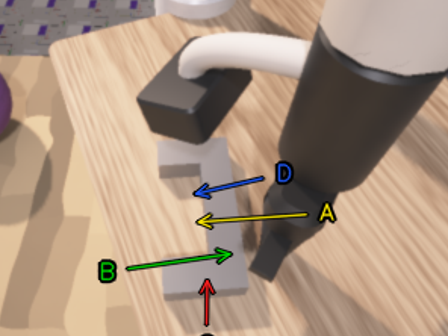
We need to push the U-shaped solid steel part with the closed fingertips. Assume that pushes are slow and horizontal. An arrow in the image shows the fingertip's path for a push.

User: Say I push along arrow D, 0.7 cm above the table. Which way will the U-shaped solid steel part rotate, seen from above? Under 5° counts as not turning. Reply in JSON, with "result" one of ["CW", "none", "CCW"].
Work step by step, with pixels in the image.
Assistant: The push goes from (262, 178) to (196, 193).
In the image, it goes mostly left.
The center of mass is at (206, 211).
The push's line passes above the center of mass.
Pushing left, above the center of mass, turns it counterclockwise.
Answer: {"result": "CCW"}
